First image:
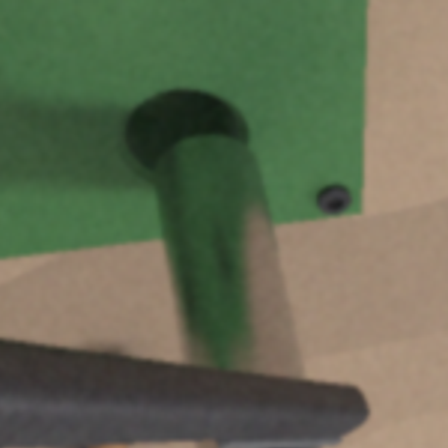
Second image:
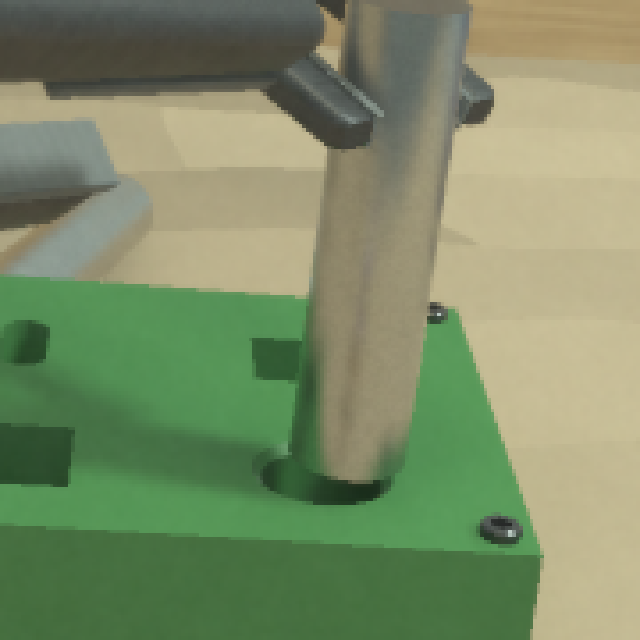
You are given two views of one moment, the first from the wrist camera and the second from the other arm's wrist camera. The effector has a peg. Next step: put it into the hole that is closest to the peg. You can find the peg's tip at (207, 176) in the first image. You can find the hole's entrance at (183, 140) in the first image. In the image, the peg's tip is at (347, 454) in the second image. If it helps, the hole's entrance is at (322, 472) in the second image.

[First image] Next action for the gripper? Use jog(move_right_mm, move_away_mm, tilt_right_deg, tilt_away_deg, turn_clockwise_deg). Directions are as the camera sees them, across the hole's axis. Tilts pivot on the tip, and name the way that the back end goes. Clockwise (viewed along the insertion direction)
jog(-2.9, -3.6, -1, 0, 0)
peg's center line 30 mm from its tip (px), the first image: (234, 320)
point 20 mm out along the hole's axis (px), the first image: (198, 232)
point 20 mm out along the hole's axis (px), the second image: (336, 349)
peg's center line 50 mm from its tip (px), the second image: (391, 133)
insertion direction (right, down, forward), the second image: [-0.11, 0.95, 0.28]
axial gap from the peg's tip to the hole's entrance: 5 mm
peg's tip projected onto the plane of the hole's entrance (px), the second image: (343, 484)
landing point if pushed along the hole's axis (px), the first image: (203, 155)
